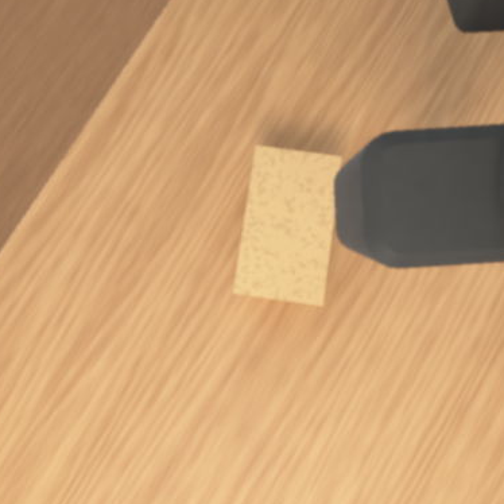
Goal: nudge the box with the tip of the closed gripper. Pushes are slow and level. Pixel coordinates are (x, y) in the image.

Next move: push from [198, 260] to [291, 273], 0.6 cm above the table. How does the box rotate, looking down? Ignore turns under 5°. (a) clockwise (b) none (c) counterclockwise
c
